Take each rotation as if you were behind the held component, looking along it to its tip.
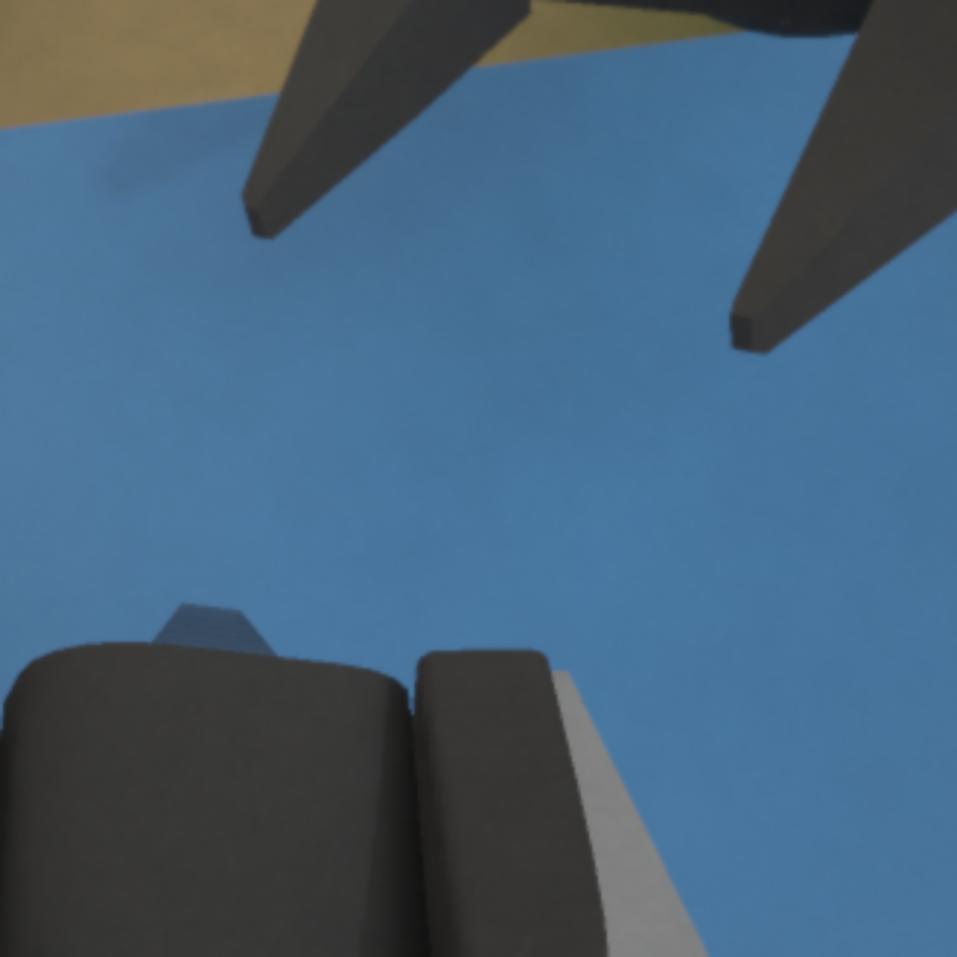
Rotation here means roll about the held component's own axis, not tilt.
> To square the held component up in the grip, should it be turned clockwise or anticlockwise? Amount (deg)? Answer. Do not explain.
anticlockwise, 19 degrees
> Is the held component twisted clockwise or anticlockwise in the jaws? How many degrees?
clockwise, 19 degrees
